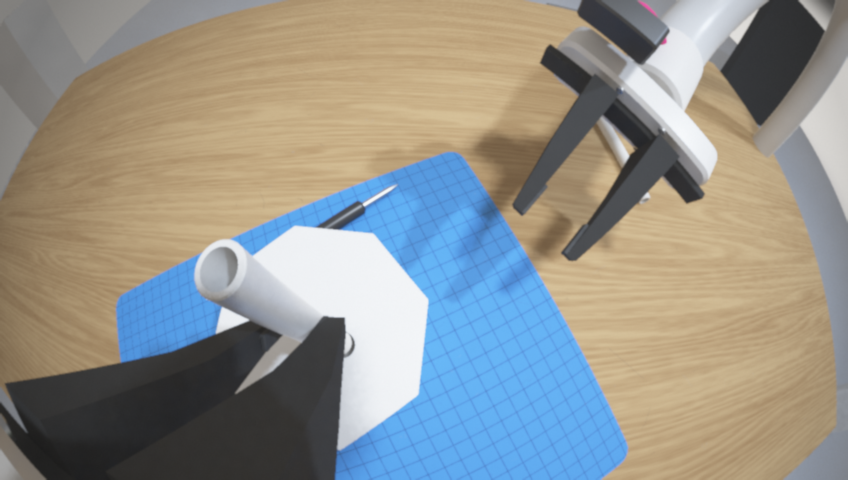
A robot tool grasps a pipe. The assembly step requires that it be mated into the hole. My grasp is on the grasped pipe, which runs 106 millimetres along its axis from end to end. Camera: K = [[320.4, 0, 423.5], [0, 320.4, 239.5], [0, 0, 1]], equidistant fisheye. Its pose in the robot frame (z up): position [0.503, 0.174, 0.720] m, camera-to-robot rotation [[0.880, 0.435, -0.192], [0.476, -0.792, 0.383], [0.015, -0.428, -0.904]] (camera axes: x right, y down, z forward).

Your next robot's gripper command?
It's lined up and straight, so slide it straight in.

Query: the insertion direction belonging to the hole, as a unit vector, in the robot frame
[0.00, 0.00, -1.00]

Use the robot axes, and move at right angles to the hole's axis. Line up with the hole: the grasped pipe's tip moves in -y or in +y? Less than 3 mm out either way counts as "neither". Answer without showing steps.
neither

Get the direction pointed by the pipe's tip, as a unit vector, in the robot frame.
[0.00, 0.00, -1.00]

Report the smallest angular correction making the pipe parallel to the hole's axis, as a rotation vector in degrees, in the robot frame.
[0, 0, 0]
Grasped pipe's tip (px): (338, 342)
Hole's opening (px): (341, 344)
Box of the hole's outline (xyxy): [328, 331, 355, 358]
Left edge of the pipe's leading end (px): (326, 341)
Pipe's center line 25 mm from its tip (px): (324, 335)
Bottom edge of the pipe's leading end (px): (337, 355)

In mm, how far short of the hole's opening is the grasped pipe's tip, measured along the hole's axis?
Hard to tell when looking along the axis: probably 0 to 13 mm. A look from the side would settle it.
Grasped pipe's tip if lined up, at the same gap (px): (338, 343)
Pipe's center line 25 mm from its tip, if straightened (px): (324, 335)
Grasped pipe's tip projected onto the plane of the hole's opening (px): (341, 344)
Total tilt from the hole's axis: 0°
